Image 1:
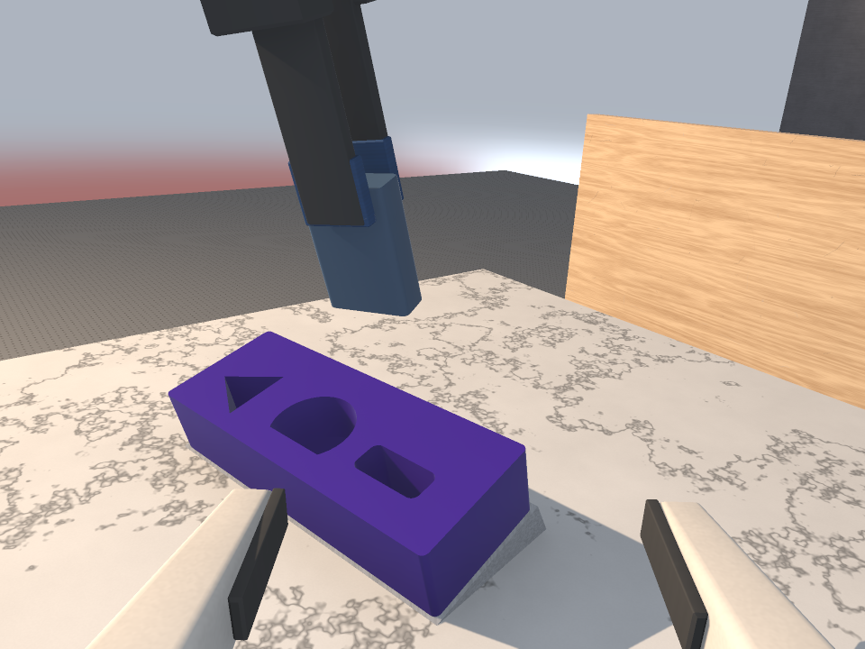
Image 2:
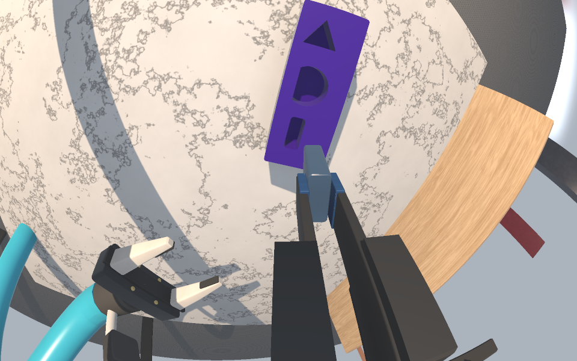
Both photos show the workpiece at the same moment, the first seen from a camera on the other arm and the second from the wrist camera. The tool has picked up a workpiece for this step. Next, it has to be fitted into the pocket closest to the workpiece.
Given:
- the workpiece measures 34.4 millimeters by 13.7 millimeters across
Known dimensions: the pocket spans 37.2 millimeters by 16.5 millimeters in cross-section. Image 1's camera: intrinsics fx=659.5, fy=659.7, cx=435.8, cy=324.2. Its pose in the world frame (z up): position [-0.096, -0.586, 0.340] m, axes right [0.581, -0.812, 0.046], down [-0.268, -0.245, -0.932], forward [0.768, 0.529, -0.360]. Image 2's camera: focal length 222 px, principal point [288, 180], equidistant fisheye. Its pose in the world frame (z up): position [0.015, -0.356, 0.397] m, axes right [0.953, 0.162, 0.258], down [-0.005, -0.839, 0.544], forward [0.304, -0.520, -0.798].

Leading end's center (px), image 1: [376, 303]
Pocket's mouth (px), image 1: [393, 470]
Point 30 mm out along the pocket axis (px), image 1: [382, 417]
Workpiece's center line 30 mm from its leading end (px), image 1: [358, 231]
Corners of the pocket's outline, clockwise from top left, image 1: [350, 465], [376, 442], [439, 476], [413, 501]
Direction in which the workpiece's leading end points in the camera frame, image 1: [0.16, 0.83, 0.54]
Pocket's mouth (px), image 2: [294, 133]
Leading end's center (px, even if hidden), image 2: [311, 165]
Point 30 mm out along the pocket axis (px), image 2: [295, 143]
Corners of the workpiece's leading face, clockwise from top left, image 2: [304, 145], [321, 145], [318, 183], [303, 183]
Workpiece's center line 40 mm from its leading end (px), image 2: [316, 192]
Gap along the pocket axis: 77.4 mm
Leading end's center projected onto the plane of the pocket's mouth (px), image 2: [304, 134]
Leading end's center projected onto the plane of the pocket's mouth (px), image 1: [406, 452]
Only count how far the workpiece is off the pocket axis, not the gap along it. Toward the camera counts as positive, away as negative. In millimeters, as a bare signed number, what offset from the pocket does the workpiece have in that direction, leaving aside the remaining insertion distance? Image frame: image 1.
-8.9
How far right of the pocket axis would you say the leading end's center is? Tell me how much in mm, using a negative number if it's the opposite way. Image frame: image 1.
7.1
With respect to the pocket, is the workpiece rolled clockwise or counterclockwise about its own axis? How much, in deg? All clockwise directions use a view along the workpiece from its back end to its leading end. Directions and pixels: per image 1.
Counterclockwise, 14 deg
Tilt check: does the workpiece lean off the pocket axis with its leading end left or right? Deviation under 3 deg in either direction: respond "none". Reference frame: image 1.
none
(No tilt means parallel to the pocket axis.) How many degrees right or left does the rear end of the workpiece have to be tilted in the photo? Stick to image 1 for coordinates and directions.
2° right.
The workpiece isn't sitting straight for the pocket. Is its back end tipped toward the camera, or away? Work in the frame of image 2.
Toward
